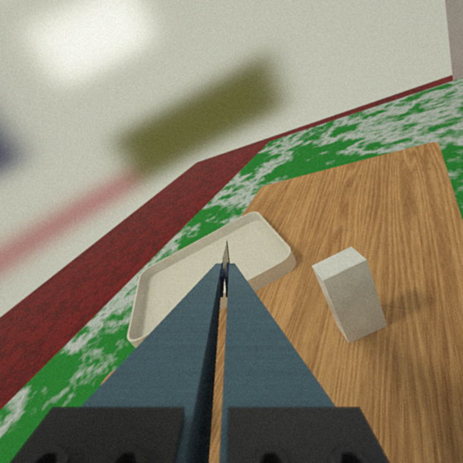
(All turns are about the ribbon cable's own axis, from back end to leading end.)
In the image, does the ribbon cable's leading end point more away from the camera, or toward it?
Away
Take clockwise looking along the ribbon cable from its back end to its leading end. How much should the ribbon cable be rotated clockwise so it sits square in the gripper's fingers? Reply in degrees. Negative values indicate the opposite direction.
6
